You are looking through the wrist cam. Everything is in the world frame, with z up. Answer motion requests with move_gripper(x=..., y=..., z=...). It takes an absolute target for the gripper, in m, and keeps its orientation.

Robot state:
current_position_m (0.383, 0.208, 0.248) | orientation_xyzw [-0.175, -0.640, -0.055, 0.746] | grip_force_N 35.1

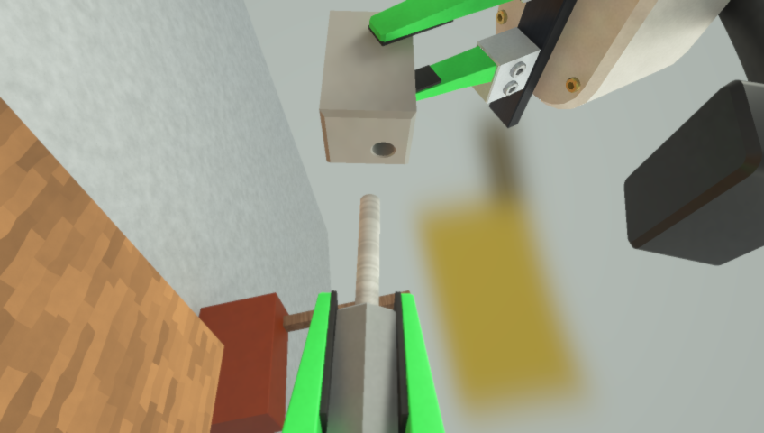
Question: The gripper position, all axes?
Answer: (0.383, 0.208, 0.248)

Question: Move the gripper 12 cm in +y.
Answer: move_gripper(x=0.383, y=0.328, z=0.248)
